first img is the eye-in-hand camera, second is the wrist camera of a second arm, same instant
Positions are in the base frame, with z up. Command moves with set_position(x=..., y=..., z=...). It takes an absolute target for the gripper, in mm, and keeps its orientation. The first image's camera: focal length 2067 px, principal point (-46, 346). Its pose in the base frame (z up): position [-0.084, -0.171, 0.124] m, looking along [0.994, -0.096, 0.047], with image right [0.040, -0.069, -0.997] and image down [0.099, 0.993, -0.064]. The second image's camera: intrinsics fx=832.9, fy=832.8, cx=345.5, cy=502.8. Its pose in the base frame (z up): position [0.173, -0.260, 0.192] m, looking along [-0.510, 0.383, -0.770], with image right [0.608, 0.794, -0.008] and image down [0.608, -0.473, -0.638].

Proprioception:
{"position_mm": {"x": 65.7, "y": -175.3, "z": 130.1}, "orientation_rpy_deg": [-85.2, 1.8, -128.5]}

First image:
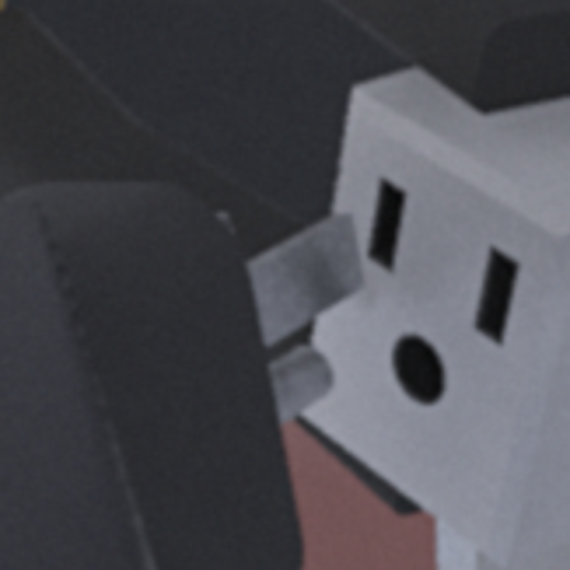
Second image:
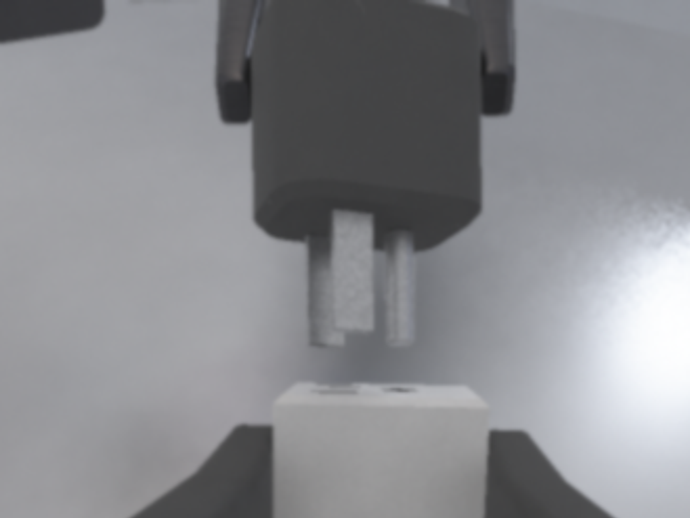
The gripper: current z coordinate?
130.1
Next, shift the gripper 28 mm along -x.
set_position(x=37.7, y=-175.3, z=130.1)
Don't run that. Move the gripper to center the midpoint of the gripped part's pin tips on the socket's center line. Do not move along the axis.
set_position(x=61.5, y=-172.1, z=126.1)
